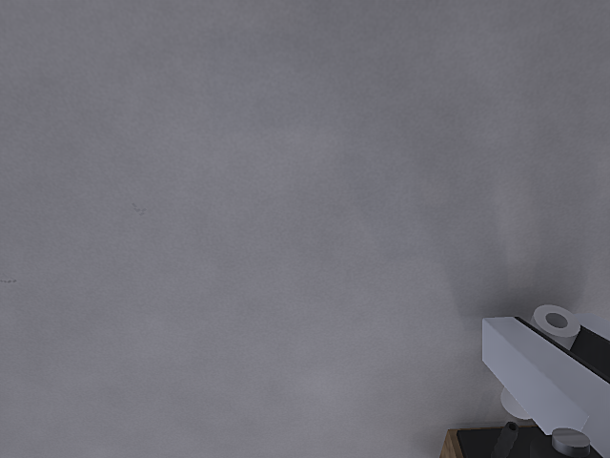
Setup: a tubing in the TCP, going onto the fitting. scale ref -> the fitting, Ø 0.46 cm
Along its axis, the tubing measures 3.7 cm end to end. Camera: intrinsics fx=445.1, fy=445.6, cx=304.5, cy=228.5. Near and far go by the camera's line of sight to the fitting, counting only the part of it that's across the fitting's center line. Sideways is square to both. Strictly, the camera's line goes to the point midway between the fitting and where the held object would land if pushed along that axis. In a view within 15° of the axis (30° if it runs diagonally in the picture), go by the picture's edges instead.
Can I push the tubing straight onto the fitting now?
No. Shift the tubing 1 mm right and 1 mm toward the camera. Then slide it straight on.
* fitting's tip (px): (512, 427)
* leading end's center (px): (519, 403)
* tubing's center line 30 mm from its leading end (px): (548, 337)
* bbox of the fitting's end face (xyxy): [506, 421, 518, 432]
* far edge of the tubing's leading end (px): (524, 390)
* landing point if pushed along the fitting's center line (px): (510, 421)
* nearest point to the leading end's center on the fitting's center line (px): (520, 408)
